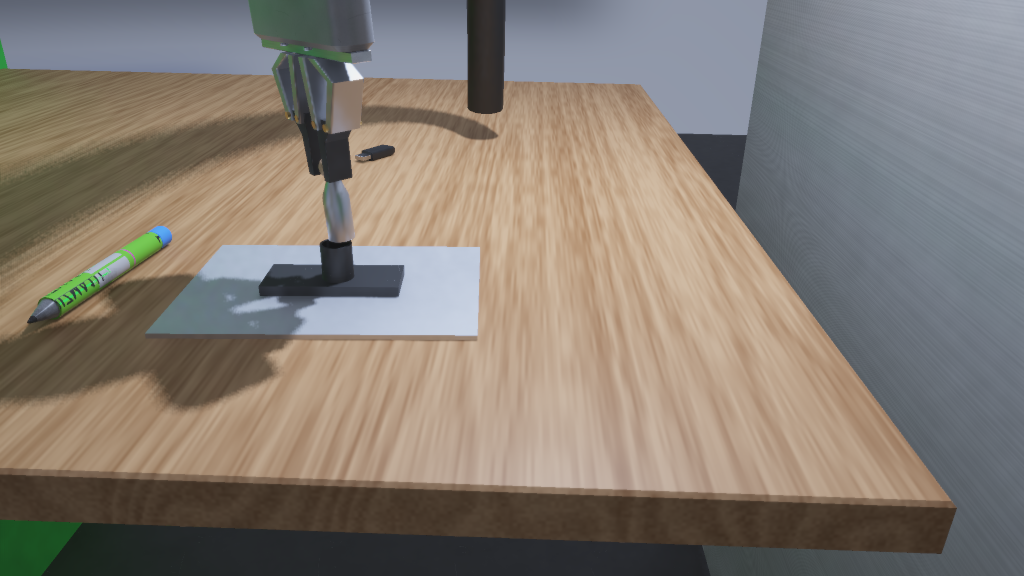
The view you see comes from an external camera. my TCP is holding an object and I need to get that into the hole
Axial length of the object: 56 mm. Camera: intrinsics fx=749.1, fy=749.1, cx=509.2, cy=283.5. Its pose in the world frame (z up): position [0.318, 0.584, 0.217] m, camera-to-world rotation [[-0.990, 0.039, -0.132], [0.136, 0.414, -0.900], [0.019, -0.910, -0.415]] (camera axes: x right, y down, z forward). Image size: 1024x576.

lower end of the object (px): x=342, y=238
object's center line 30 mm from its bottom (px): x=335, y=194
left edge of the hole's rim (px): x=322, y=244
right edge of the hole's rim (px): x=349, y=242
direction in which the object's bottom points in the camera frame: [0.05, 0.91, 0.42]
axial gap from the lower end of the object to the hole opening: 3 mm
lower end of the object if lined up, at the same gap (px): x=335, y=239
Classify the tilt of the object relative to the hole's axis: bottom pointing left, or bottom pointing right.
right
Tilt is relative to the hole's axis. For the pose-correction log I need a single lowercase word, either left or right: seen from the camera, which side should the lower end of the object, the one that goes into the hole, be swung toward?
left
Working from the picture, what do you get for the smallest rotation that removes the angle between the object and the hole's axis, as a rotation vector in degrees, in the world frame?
[0, -4, 0]
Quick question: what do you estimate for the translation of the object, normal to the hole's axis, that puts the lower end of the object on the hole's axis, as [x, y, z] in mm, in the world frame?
[4.2, 1.5, 0.0]
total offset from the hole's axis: 4 mm
